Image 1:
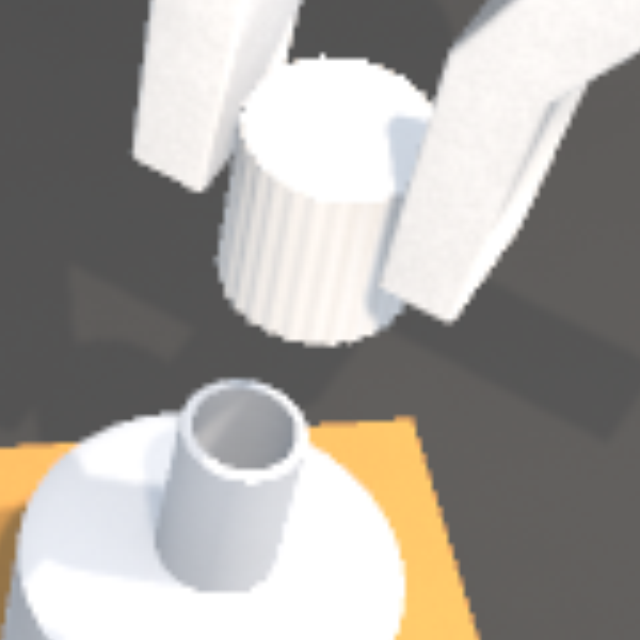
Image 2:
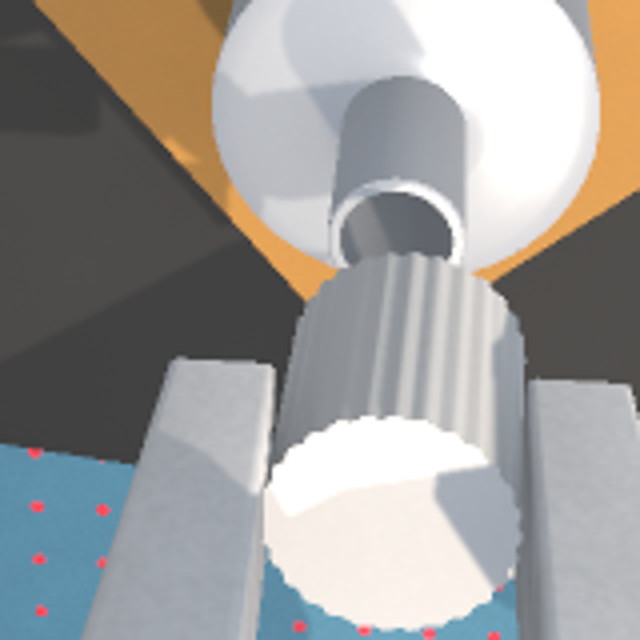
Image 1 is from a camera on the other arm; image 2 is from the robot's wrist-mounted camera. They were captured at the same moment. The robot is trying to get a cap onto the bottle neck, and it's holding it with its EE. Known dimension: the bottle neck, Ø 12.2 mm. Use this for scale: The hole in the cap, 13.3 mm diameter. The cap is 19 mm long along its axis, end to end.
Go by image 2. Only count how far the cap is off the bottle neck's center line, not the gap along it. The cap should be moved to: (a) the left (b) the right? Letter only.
a
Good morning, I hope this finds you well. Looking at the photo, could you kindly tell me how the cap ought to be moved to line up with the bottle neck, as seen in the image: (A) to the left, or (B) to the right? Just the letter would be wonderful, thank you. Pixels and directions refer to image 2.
A
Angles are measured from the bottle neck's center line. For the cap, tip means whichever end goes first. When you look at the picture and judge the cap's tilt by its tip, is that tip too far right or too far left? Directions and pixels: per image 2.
The tip is too far right.
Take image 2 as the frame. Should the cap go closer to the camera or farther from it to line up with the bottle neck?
Farther
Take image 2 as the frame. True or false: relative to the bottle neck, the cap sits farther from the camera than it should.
False
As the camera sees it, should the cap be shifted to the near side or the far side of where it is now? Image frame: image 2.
the far side
